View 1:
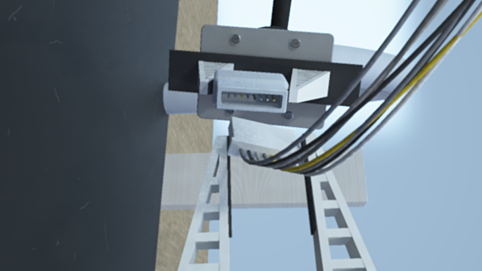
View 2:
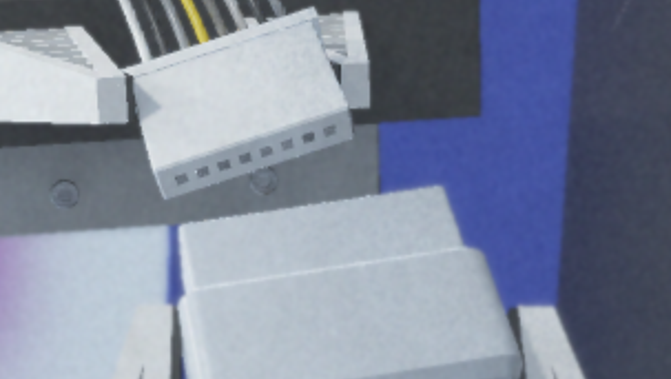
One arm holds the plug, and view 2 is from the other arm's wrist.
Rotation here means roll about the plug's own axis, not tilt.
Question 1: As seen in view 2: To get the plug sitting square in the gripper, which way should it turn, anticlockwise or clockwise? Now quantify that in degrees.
Clockwise, 16.5°

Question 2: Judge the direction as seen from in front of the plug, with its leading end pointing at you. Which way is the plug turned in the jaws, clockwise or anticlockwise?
Anticlockwise
